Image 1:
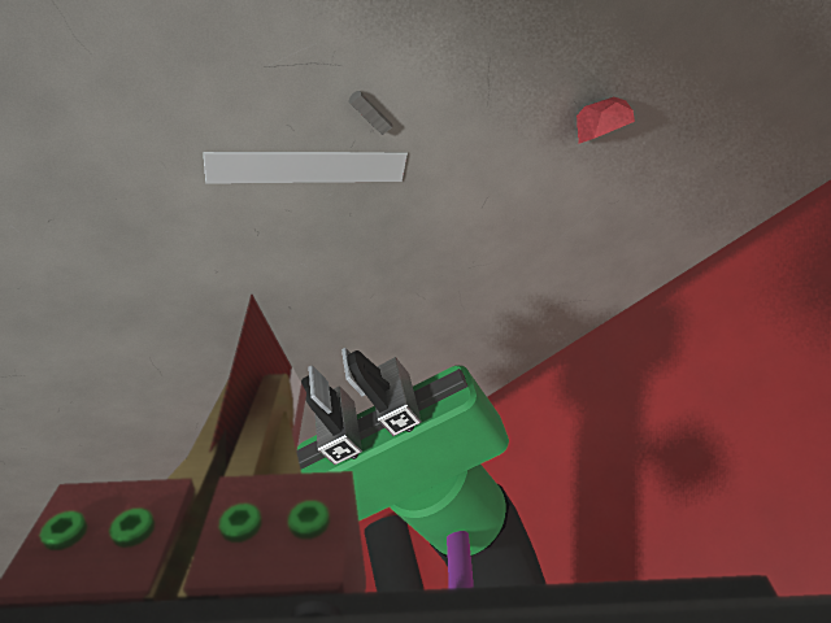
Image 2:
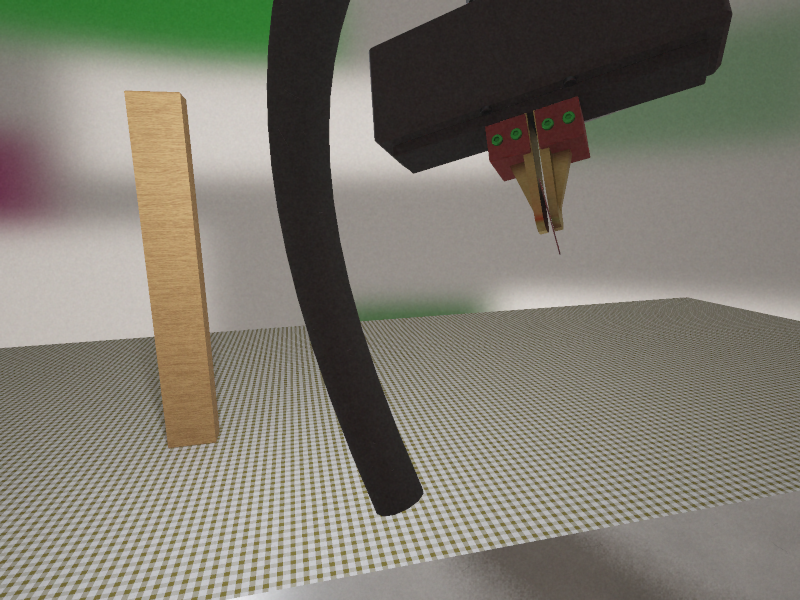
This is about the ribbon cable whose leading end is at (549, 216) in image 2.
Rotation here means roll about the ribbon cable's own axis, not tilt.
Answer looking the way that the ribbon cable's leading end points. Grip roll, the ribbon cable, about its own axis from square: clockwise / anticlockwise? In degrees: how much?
clockwise, 4.1°
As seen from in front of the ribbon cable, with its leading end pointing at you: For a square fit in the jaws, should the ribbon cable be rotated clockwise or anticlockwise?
clockwise
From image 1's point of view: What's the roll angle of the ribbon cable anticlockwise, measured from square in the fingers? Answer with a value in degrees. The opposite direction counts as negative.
-4.1
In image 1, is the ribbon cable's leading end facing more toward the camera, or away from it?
away
